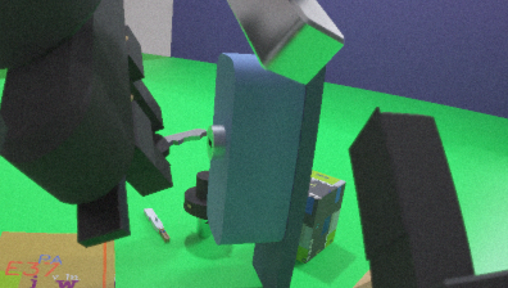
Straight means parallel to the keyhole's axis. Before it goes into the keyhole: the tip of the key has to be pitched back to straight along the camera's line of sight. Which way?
Toward the lens
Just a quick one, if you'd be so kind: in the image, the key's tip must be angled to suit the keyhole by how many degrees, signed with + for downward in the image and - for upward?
+14°
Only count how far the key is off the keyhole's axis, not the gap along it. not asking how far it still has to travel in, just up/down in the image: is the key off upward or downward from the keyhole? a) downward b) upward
b
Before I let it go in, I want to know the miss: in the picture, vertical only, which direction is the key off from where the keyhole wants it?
Up
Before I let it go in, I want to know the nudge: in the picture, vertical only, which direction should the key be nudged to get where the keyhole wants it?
Down
